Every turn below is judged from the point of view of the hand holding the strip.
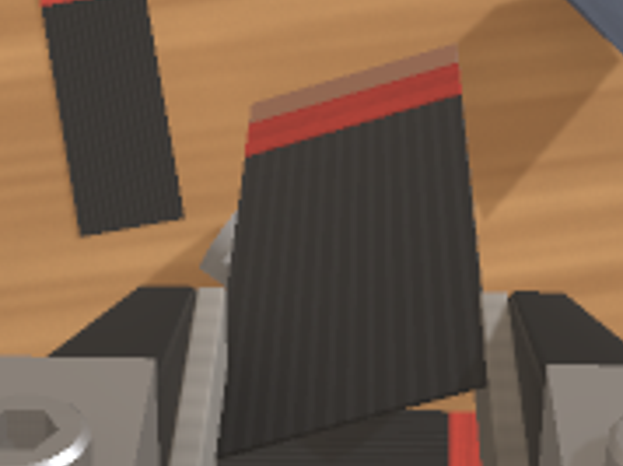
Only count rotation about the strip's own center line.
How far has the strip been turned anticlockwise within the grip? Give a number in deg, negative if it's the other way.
19.1
